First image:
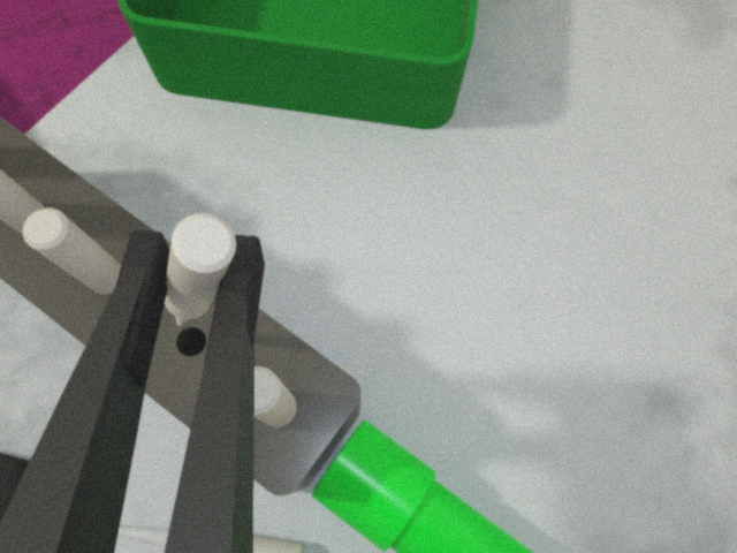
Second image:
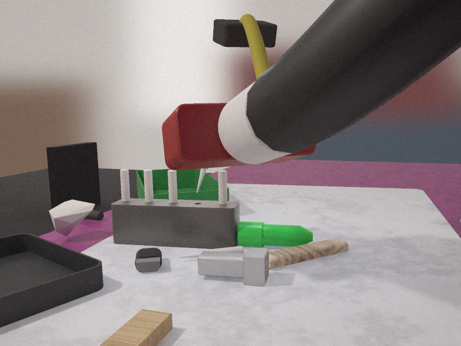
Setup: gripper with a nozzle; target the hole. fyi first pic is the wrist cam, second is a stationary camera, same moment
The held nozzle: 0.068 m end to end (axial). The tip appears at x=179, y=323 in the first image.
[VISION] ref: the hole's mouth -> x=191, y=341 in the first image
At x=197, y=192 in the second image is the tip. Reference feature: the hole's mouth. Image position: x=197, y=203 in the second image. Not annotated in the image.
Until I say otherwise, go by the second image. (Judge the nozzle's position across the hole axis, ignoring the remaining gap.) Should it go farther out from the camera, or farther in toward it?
Farther in toward the camera, 2.0 mm.
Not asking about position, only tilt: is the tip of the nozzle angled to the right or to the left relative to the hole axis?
left
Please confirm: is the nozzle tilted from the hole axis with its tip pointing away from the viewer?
no
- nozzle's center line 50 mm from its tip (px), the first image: x=195, y=271
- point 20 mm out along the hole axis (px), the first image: x=170, y=325
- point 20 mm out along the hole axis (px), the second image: x=197, y=186
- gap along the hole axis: 12.7 mm
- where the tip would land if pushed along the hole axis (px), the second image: x=197, y=203
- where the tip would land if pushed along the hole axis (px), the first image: x=192, y=333
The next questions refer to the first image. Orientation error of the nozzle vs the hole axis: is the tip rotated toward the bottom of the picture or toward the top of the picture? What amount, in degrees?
up, 1°
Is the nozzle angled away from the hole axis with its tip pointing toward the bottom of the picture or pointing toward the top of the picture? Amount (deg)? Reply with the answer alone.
up, 1°
